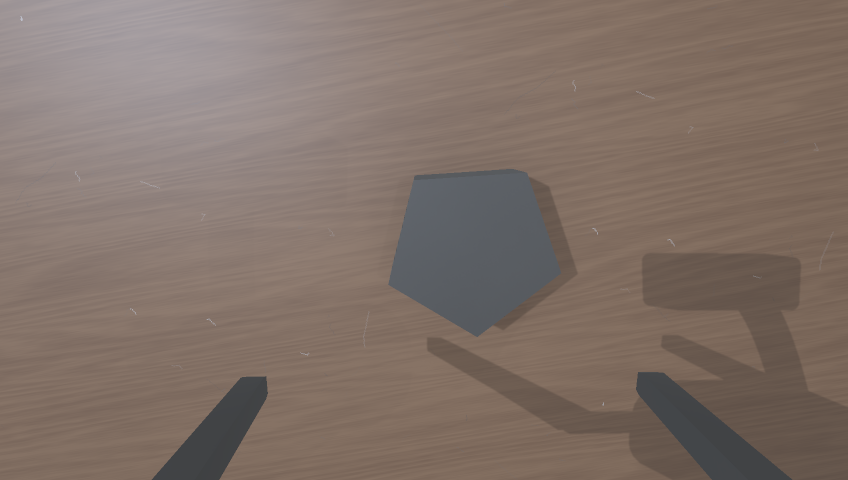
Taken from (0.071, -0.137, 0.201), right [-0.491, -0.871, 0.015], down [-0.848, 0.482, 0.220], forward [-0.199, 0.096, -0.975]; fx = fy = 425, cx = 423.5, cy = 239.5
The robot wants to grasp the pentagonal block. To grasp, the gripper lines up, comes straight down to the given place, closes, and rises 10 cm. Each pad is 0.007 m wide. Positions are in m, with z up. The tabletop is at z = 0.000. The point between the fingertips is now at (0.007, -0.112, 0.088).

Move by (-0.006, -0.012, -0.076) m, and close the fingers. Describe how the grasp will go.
A finger catches its edge, and pushes it aside.

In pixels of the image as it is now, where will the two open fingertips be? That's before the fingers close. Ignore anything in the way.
(351, 294) and (583, 292)

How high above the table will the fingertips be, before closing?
0.012 m

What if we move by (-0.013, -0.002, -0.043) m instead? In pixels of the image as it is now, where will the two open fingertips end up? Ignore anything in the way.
(327, 346) and (599, 344)

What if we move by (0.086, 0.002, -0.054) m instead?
(183, 130) and (472, 130)
